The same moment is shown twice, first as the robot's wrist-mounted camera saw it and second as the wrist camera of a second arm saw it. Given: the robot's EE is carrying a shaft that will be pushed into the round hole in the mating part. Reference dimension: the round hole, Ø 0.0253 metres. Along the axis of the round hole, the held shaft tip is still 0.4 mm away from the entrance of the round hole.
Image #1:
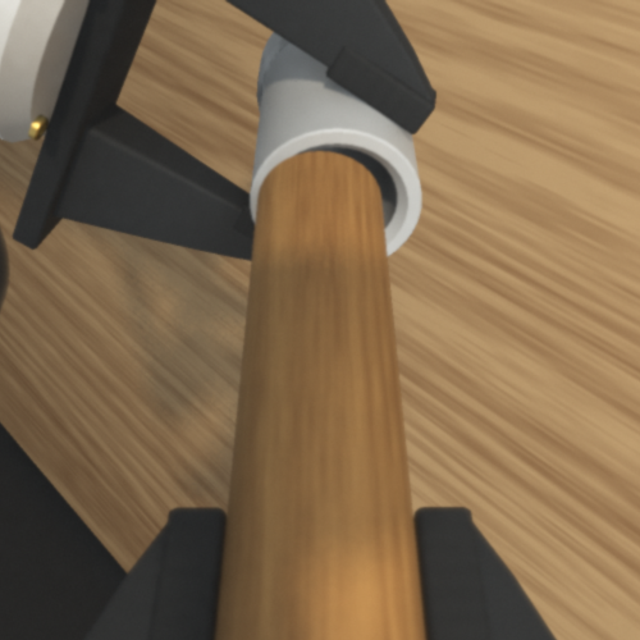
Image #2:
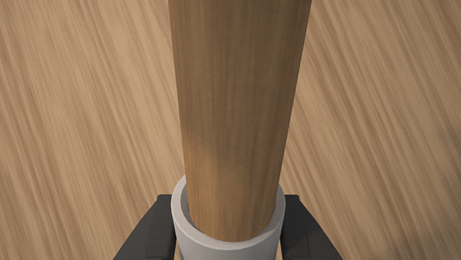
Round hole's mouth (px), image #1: [336, 207]
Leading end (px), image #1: [319, 205]
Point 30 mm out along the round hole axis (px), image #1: [338, 311]
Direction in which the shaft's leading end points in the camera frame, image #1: [-0.01, -0.75, 0.66]
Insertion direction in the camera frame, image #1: [-0.01, -0.73, 0.68]
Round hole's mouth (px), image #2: [228, 195]
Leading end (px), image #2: [231, 203]
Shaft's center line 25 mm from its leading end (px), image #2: [234, 134]
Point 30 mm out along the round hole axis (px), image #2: [228, 111]
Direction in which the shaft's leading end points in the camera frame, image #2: [-0.02, 0.83, 0.56]
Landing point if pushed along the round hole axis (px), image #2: [231, 204]
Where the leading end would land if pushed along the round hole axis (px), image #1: [319, 203]

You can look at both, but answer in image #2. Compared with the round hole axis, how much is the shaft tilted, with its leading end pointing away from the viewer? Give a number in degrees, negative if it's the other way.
-1

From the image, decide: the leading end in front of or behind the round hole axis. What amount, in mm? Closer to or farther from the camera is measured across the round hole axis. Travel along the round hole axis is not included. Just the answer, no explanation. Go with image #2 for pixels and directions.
In front, 3 mm

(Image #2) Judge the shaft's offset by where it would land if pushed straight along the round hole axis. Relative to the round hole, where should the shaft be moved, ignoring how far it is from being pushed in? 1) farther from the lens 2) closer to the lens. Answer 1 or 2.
1

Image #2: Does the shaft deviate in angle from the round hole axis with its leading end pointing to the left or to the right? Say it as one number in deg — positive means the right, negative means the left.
-1

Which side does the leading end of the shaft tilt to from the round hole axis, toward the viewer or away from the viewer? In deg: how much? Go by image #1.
Toward, 1°
